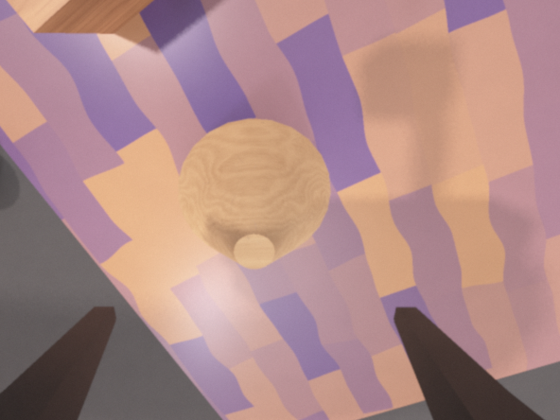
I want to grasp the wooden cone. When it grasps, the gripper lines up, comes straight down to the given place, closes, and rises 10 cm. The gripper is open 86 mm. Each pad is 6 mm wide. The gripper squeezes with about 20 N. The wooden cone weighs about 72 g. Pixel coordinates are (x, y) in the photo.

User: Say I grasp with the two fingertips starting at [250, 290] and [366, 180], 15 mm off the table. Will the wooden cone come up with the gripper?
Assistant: No.
